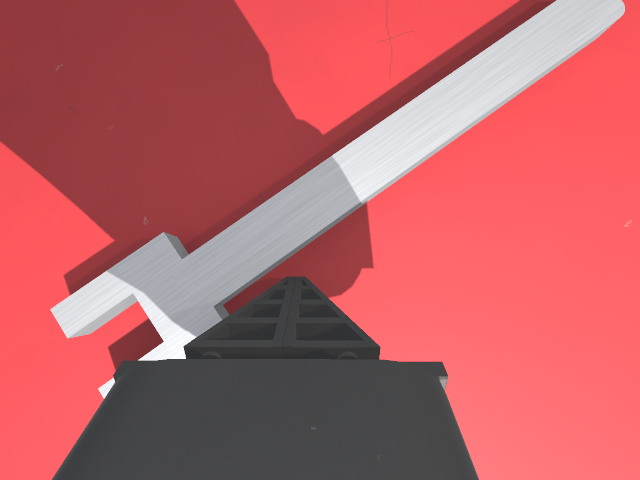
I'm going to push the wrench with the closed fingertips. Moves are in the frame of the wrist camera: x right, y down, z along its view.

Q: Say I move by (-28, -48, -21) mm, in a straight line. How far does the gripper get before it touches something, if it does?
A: About 9 mm
